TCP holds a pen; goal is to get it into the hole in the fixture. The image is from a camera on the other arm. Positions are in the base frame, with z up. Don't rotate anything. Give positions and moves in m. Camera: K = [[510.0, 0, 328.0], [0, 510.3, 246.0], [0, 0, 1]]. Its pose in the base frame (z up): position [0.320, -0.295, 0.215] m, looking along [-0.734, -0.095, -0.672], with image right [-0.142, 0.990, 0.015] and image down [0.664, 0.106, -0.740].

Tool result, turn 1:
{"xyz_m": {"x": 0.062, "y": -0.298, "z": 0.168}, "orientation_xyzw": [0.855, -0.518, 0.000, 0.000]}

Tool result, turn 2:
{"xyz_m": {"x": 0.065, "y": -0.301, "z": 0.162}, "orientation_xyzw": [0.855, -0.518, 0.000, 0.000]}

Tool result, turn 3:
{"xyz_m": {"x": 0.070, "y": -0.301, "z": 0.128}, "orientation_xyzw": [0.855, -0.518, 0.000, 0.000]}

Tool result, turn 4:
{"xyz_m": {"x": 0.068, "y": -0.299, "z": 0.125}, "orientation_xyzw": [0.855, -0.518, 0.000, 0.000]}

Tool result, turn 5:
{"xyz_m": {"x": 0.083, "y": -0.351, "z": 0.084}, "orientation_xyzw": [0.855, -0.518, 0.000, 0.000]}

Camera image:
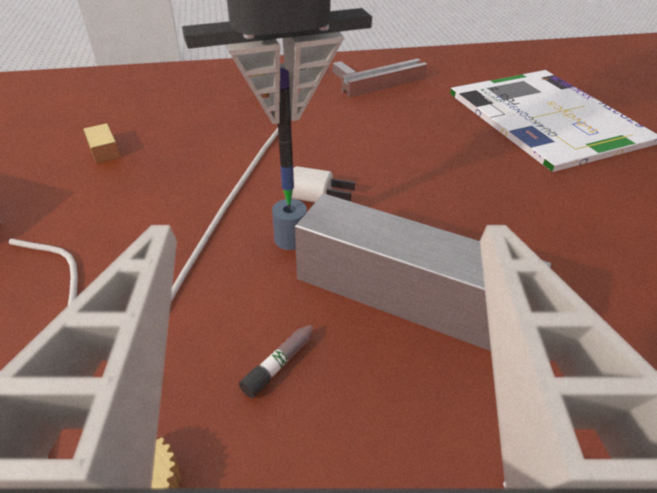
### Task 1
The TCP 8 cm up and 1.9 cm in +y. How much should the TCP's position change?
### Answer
{"x": 0.000, "y": 0.019, "z": 0.080}

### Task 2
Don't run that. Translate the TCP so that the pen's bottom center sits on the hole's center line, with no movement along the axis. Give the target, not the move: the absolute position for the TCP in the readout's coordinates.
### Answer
{"x": 0.083, "y": -0.351, "z": 0.084}
